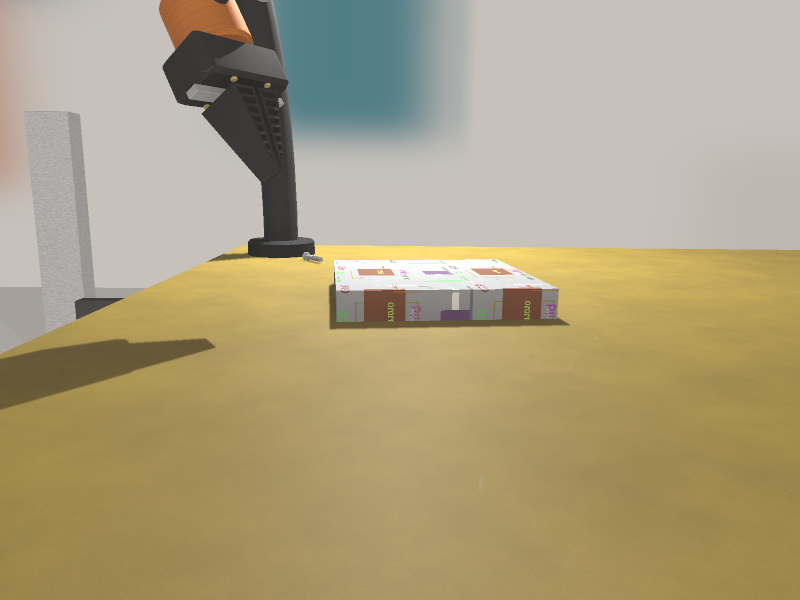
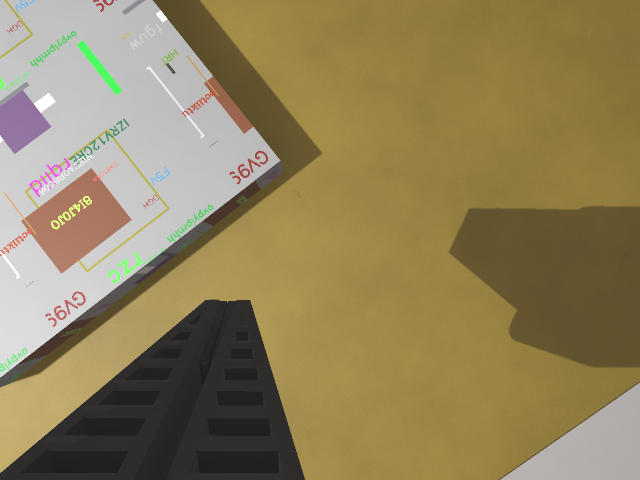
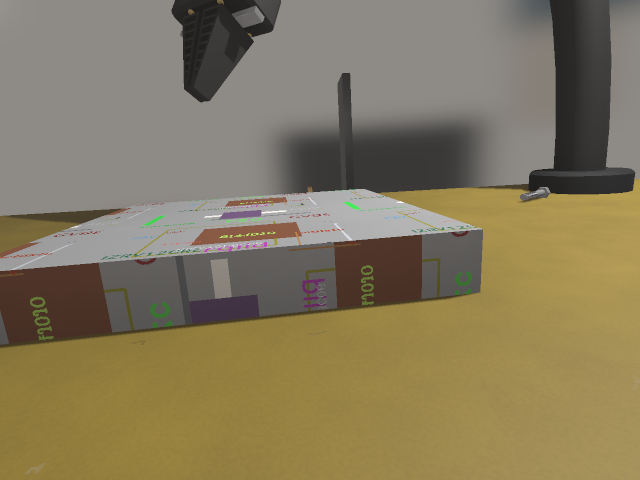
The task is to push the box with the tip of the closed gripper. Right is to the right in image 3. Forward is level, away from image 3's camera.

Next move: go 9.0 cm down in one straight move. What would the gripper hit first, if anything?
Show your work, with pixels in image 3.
Path of the gripper's tip: (197, 95) to (210, 205)
Height above the table: 10.3 cm to 1.3 cm
Nothing is in the way.
Answer: Nothing
